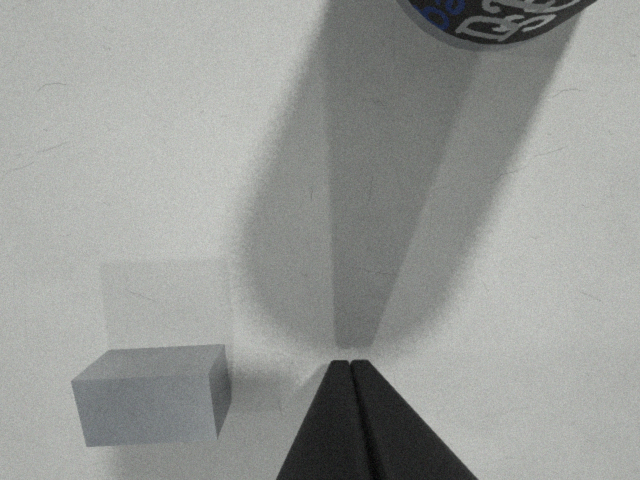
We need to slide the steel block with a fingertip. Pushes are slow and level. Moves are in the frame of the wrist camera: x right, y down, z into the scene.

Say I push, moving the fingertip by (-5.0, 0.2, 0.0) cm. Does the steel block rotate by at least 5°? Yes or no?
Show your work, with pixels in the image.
The push goes from (349, 381) to (197, 388).
In the image, it goes mostly left.
The center of mass is at (159, 392).
The push's line passes through the center of mass.
Pushing left, through the center of mass, slides it with almost no turn.
Answer: No

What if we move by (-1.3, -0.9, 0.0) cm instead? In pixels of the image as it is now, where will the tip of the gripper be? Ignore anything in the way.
(309, 354)
